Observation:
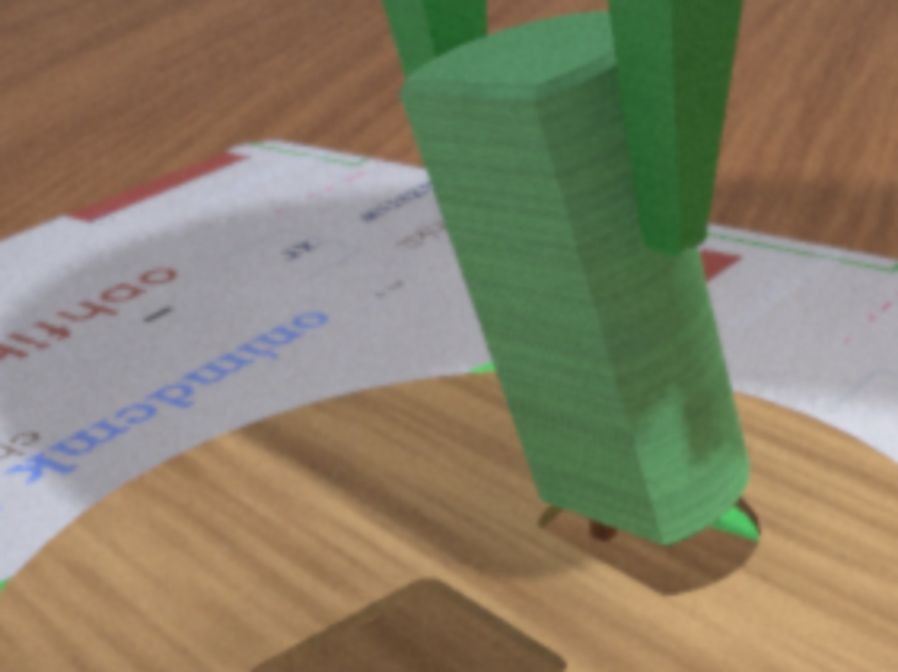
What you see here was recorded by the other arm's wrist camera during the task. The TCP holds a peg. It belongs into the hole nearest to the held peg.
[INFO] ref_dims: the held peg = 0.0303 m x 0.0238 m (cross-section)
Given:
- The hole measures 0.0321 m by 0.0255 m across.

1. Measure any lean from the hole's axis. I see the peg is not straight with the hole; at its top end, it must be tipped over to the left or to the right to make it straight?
It must be tipped to the right.
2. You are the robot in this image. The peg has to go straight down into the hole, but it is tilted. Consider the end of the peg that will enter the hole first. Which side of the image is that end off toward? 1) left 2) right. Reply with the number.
2
